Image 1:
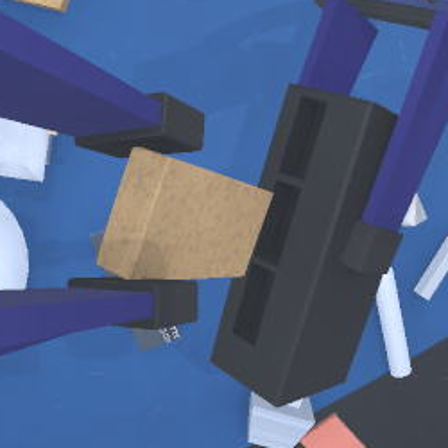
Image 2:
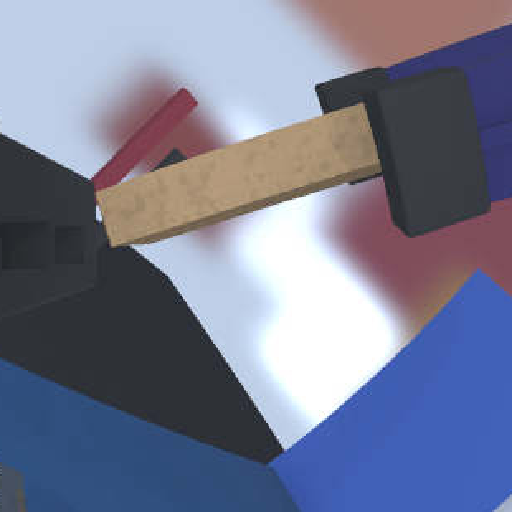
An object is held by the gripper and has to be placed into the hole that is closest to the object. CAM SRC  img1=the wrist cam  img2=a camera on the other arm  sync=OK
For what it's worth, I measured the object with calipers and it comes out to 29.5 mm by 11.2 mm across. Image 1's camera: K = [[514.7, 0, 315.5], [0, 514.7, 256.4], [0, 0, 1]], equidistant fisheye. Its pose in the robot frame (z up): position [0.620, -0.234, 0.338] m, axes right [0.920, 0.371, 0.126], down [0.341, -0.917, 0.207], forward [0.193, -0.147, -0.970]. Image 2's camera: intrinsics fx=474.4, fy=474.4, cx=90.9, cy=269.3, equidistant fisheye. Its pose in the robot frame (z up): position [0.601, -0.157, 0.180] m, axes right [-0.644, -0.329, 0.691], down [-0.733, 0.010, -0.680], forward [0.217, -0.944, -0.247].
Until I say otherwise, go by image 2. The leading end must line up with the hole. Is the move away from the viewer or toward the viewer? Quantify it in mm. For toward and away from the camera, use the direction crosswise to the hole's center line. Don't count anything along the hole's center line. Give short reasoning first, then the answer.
Image 2: leading end at (124, 221), hole at (28, 245)
Image 1: leading end at (244, 229), hole at (276, 223)
Let g be the gap along the axis, d the offset away from image 2's camera, and s the offset downward in image 2
s ≈ -4.7 mm
In image 2 it looks 21.4 mm out along the axis: 0.93 g + 0.37 d + 0.01 s = 21.4
In image 1 it looks 3.0 mm across the axis (down is positive): 0.97 d - 0.22 s = 3.0
Solving: g = 22.3 mm, d = 2.0 mm
Answer: 2.0 mm toward

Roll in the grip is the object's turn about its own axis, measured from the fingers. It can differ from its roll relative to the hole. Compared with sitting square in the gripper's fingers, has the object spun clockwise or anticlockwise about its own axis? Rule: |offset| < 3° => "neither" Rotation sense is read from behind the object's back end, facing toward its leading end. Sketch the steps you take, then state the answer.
Across its leading end, its midline runs from (117, 198) to (131, 245)
Square in the fingers, that would run from (115, 199) to (133, 244)
So it's rolled about 20° clockwise
Answer: Clockwise

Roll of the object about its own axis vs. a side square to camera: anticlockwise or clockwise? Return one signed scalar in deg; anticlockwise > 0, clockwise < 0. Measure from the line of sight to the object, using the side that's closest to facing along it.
-7

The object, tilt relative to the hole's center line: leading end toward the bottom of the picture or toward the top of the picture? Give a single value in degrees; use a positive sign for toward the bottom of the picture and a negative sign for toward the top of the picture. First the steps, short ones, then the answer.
Leading end at (124, 221)
50 mm back along its center line: (340, 152)
If it were straight, that would be at (346, 220)
The difference has a component of 65.7 px toward the top of the picture
At about 4.65 px/mm, that's 65.7 / 4.65 = 14.1 mm
Its back end leans asin(14.1 / 50) = 16° that way, so its leading end points toward the bottom of the picture
Answer: 16

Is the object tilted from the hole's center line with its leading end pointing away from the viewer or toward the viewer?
Away

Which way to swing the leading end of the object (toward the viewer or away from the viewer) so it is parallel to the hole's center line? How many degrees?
7° toward
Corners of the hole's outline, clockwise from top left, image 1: (276, 179), (301, 188), (277, 267), (253, 255)
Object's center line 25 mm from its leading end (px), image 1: (209, 224)
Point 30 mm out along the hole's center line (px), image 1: (220, 218)
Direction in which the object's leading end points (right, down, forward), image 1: [0.28, 0.01, 0.96]
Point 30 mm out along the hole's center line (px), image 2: (158, 242)
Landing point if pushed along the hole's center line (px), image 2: (31, 224)
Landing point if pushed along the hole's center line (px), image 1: (284, 231)

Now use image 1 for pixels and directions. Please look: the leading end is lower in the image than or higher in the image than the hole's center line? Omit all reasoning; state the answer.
Lower

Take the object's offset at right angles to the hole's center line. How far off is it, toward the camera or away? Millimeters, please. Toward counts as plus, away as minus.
+4.1 mm
